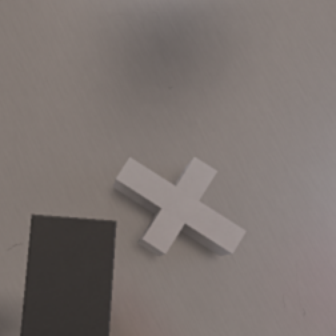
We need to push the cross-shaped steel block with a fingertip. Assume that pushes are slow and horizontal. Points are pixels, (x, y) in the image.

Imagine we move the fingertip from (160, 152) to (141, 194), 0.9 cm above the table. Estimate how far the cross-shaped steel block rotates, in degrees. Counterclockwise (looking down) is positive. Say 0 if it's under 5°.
28
